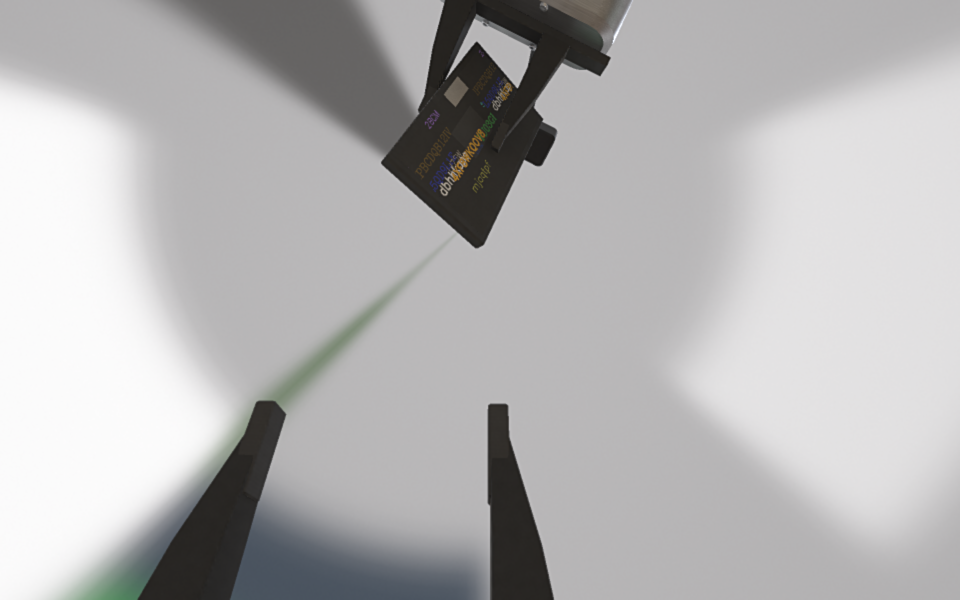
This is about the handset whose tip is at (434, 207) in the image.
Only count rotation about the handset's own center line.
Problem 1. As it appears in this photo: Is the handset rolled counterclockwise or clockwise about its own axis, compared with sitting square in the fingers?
Clockwise
